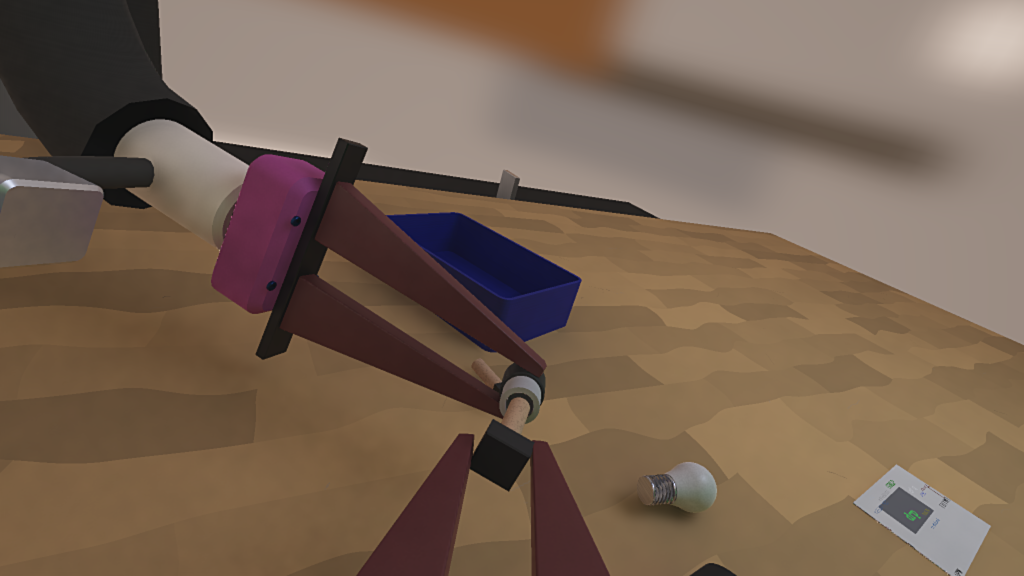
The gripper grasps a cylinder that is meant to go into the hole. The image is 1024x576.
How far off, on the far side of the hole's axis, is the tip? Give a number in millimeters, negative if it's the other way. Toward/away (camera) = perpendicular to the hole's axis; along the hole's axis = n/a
+0.1
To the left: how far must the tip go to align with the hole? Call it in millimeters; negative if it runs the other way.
+0.1
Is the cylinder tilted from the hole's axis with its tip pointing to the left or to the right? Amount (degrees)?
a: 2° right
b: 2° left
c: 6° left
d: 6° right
d
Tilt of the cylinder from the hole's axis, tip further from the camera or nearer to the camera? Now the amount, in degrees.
nearer, 3°
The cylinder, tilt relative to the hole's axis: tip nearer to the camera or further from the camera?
nearer
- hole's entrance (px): (519, 406)
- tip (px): (519, 407)
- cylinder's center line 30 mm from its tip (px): (502, 449)
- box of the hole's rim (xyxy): [505, 393, 533, 418]
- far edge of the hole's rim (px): (517, 418)
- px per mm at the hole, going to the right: 2.4
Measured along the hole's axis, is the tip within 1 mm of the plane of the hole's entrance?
yes
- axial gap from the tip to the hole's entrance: 0.6 mm
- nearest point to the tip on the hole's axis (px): (519, 406)
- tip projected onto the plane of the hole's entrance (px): (519, 406)
